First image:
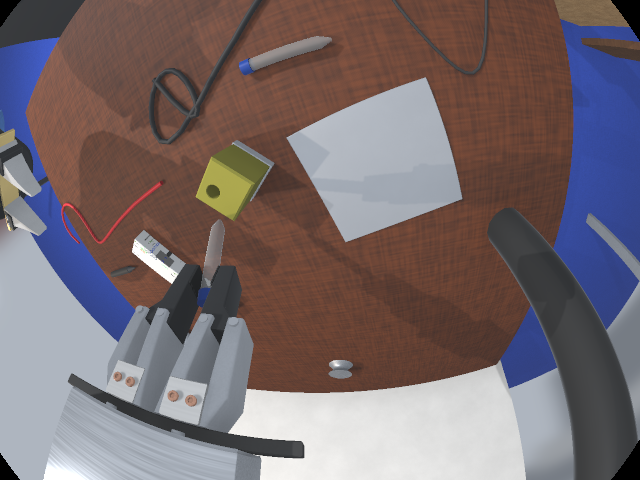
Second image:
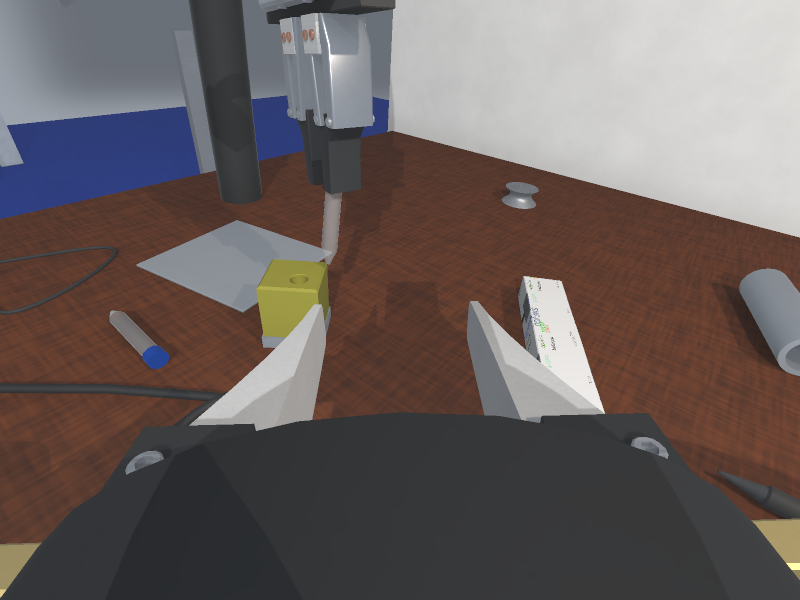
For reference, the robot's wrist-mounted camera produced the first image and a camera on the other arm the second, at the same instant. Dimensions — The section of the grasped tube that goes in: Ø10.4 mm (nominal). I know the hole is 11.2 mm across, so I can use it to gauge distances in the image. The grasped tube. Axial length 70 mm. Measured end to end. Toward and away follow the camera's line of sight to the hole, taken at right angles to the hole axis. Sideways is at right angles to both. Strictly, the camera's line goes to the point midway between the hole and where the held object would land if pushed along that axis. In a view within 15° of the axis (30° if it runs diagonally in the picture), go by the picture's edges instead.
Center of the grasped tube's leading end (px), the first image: [219, 220]
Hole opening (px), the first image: [213, 192]
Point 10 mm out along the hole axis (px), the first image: [206, 198]
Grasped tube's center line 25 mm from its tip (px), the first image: [215, 245]
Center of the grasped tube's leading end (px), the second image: [328, 263]
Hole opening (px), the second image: [298, 278]
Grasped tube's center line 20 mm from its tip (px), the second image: [330, 233]
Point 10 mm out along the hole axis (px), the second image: [297, 265]
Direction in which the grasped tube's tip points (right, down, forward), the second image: [-0.13, 0.96, 0.26]
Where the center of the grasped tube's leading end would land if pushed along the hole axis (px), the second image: [328, 268]
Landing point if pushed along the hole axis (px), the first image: [221, 217]
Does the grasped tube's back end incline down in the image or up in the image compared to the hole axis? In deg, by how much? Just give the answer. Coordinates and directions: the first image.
20° down
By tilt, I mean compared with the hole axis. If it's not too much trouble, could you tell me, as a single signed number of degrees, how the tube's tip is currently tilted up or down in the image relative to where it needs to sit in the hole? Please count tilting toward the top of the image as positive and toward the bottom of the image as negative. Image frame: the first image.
+20°
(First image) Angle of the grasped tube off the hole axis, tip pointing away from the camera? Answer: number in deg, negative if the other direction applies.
2
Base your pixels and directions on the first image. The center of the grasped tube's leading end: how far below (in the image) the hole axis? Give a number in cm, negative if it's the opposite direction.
1.86
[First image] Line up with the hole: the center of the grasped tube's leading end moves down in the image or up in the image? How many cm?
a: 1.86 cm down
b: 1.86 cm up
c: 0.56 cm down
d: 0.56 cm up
b
